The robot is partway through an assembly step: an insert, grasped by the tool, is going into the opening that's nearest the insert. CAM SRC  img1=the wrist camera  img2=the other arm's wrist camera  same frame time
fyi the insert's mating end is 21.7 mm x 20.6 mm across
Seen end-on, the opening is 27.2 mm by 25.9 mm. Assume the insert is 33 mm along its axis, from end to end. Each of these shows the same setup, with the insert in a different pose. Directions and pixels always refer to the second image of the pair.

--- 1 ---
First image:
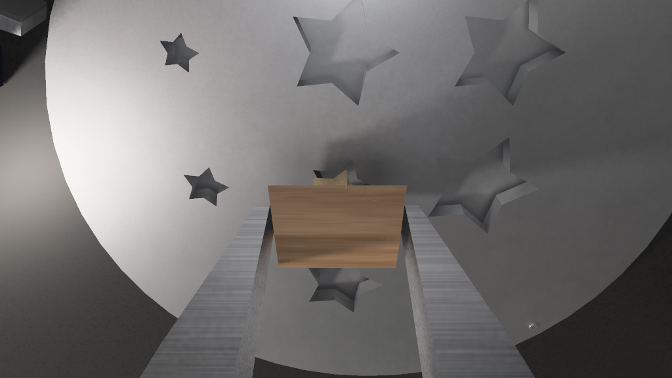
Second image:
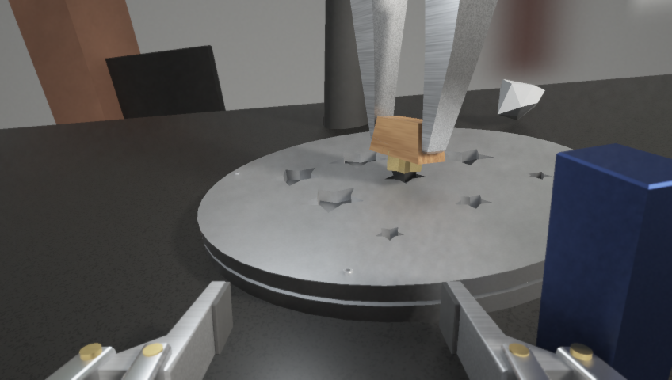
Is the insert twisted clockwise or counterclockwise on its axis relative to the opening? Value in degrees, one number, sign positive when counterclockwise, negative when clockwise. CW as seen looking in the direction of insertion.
0

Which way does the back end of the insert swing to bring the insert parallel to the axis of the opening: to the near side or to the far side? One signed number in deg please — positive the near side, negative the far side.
6

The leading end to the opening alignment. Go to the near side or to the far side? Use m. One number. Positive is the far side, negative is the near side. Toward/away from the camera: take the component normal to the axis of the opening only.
0.0025

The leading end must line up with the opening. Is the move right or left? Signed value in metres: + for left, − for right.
-0.0006

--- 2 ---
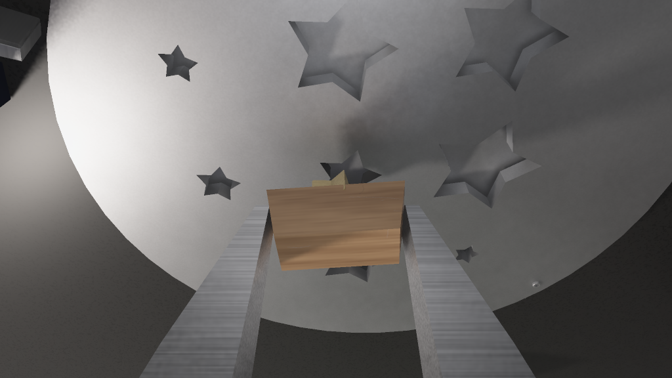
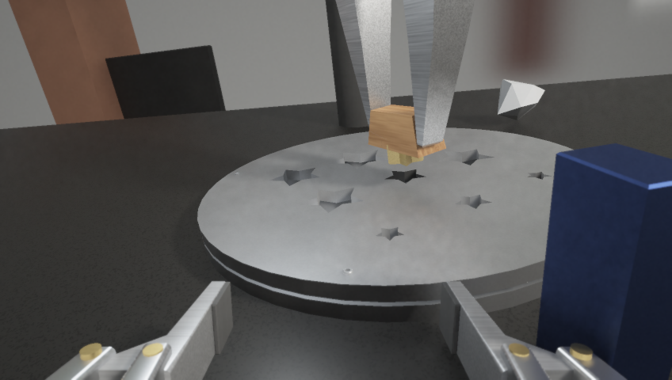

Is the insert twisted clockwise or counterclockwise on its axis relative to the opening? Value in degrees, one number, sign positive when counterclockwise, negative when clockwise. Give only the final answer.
0

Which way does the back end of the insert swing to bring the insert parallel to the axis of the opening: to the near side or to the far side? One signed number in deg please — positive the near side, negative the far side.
0

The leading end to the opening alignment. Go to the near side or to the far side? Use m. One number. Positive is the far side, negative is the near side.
0.0054

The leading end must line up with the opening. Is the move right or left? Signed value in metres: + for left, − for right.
0.0011

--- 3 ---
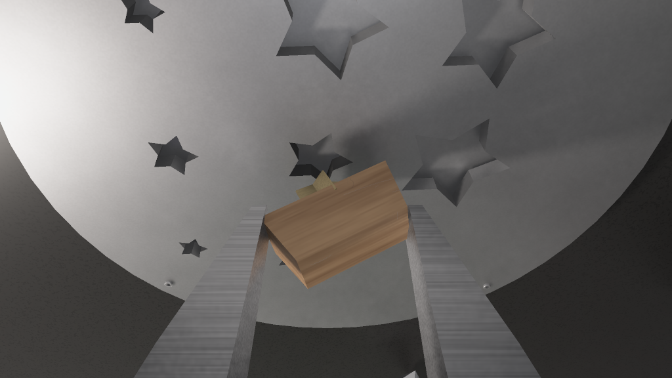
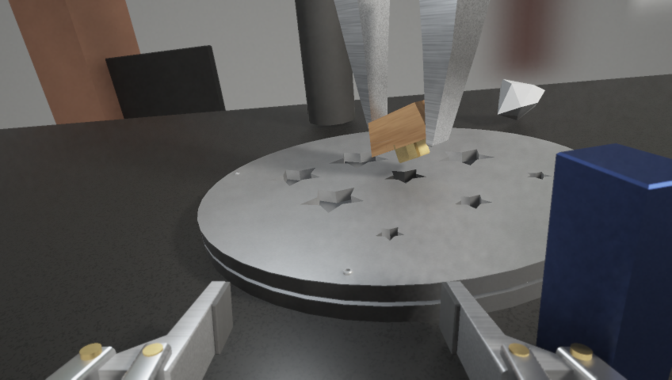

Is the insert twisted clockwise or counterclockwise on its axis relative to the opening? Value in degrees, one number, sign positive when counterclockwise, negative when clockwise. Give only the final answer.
15

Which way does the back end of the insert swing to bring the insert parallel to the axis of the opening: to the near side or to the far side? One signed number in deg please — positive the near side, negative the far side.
16

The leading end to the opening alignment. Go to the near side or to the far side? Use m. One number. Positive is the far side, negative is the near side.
-0.0060

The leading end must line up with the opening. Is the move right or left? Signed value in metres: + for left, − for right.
0.0060
